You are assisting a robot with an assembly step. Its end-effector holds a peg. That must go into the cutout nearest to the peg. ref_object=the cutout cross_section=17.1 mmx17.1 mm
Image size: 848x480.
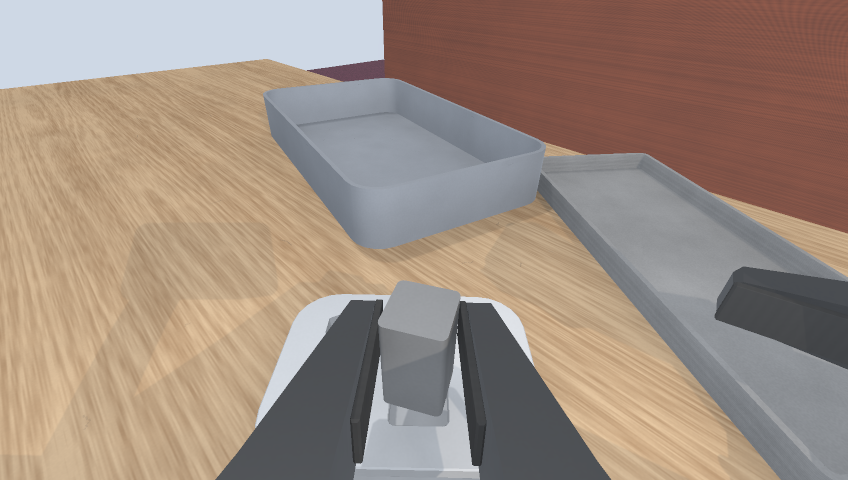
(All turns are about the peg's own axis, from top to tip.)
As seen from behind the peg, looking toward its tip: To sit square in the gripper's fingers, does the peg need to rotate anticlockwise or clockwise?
anticlockwise
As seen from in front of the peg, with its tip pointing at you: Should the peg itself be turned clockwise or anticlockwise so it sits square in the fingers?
clockwise
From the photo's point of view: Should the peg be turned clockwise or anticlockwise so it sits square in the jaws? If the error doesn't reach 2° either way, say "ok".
anticlockwise
